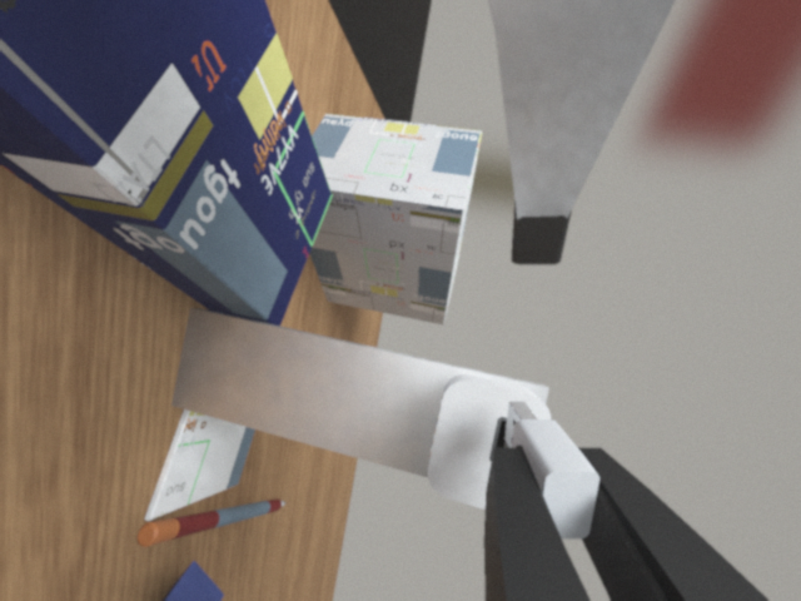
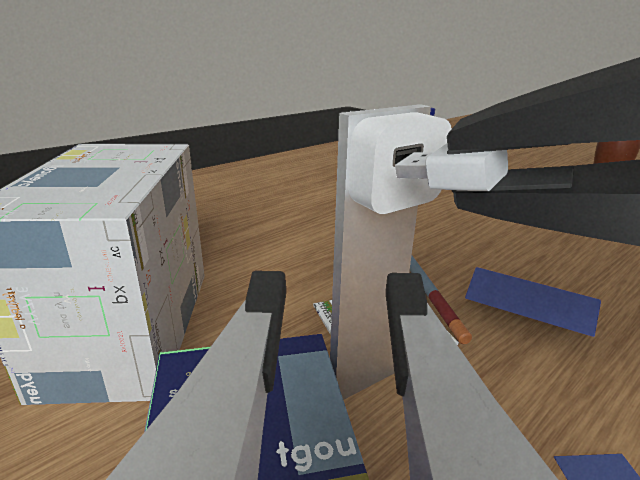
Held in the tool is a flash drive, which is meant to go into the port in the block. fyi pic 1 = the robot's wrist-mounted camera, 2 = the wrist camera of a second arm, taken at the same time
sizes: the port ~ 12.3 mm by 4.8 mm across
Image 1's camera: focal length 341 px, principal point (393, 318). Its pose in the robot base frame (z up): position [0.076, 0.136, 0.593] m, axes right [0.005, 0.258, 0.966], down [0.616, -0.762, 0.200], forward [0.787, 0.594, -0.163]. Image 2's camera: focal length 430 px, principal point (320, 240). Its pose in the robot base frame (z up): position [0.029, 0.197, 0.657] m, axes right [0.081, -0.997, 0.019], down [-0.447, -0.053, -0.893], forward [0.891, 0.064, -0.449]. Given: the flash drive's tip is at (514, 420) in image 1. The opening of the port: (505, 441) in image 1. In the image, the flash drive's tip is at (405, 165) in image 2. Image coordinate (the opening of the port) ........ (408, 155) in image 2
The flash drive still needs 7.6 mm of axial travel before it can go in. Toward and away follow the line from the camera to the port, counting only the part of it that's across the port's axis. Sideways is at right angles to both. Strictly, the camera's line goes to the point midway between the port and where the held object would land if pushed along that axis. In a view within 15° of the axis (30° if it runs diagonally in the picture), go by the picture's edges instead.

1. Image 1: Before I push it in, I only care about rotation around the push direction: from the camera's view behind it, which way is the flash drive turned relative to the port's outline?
Counterclockwise
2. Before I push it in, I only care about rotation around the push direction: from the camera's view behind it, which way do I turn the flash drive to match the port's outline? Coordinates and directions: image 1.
Clockwise
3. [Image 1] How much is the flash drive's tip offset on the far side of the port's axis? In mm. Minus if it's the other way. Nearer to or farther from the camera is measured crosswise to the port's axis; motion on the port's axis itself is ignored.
-6.8
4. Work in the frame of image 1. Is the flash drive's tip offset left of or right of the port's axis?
right
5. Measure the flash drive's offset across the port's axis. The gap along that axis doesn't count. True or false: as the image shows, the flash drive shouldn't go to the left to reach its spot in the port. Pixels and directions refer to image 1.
False
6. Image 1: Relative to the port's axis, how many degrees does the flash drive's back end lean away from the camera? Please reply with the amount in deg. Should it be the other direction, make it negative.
19
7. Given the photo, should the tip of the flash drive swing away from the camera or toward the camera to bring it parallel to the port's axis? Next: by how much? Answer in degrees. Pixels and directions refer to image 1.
away, 19°
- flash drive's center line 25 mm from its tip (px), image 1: (556, 487)
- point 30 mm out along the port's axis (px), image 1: (527, 490)
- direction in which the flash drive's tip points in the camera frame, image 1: [0.00, -0.26, 0.96]
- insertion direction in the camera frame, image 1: [0.16, 0.01, 0.99]
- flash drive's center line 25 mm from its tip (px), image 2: (480, 165)
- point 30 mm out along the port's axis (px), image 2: (479, 179)
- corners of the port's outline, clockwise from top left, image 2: (395, 150), (421, 146), (420, 159), (394, 164)
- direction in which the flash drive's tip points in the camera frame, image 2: [-0.73, -0.12, 0.68]
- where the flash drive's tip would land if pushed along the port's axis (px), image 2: (389, 159)
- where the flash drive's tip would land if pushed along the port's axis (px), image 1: (509, 413)
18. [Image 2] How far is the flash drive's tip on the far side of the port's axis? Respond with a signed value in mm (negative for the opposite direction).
-7.9
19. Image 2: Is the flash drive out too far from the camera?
No
